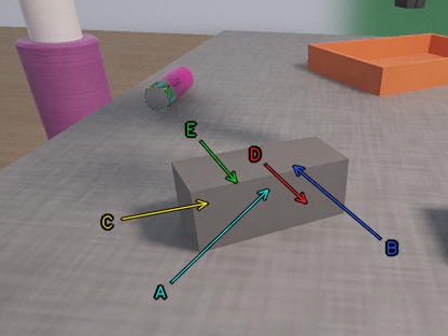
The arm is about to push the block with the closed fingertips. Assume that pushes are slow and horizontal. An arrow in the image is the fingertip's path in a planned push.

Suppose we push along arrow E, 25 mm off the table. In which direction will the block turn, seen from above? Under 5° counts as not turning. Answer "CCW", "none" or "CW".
CCW
